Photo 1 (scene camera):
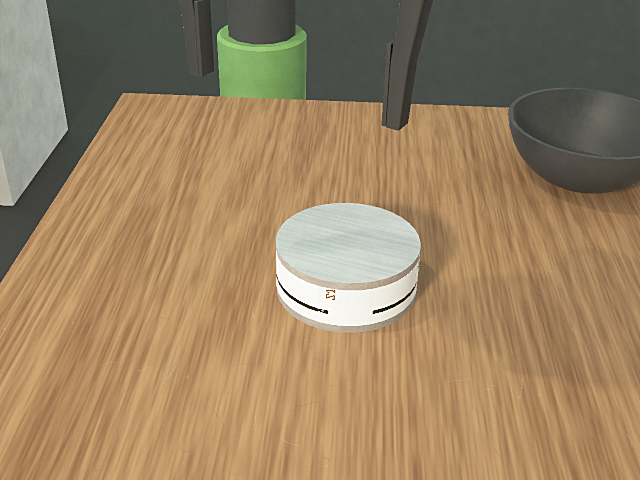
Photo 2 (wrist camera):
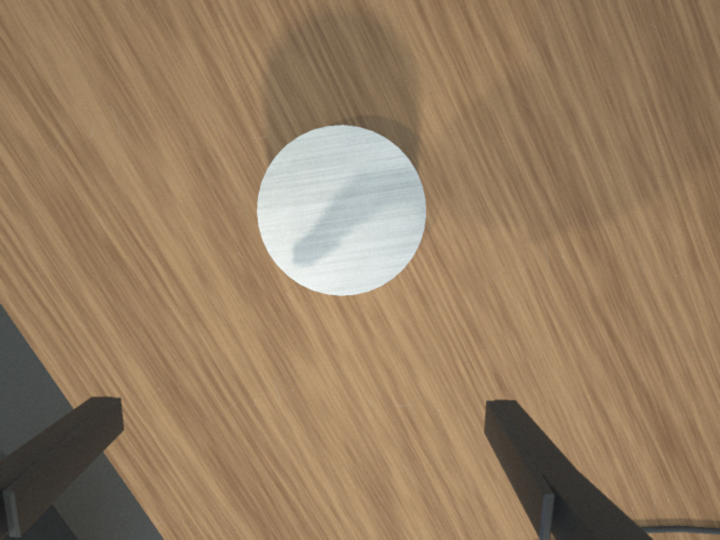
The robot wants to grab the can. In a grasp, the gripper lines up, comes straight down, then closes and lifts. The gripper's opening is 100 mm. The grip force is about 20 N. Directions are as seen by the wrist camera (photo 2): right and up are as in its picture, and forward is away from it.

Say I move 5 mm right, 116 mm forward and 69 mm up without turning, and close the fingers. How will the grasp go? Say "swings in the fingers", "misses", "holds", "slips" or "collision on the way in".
holds
